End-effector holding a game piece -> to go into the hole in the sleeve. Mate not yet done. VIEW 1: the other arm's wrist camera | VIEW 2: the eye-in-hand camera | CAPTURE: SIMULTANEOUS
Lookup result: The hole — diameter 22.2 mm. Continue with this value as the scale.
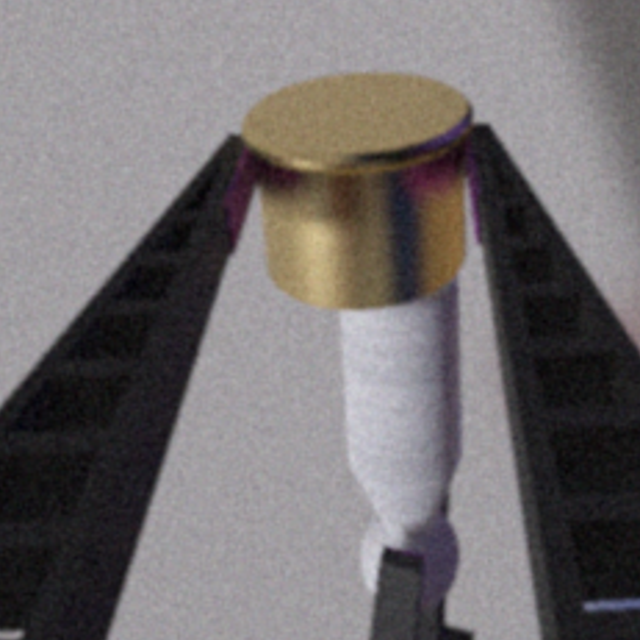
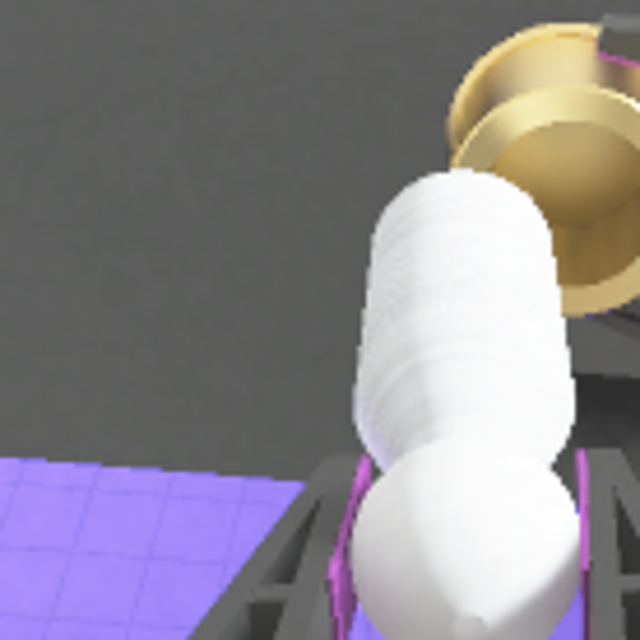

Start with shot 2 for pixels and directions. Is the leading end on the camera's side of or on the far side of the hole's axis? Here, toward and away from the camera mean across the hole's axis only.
far side
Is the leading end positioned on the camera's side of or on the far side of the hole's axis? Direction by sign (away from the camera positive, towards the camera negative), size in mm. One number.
2
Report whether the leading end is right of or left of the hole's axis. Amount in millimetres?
13 mm left
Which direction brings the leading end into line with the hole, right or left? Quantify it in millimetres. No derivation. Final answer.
13 mm right
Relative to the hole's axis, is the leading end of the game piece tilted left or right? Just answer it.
left
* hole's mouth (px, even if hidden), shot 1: (367,253)
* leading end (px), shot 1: (398,274)
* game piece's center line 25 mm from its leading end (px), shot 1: (404,400)
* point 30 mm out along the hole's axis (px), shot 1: (377,414)
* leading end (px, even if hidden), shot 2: (462,253)
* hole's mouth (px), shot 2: (571,206)
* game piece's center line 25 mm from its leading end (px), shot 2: (464,355)
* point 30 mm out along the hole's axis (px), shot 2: (575,313)
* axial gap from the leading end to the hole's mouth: 12 mm
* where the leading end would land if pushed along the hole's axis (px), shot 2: (467,215)
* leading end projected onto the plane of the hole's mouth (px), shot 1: (395,213)
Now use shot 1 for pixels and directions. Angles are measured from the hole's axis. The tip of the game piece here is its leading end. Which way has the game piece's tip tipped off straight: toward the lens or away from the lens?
Away from the lens, by 3°.
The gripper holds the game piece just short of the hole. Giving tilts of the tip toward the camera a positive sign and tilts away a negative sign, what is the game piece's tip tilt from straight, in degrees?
-3°
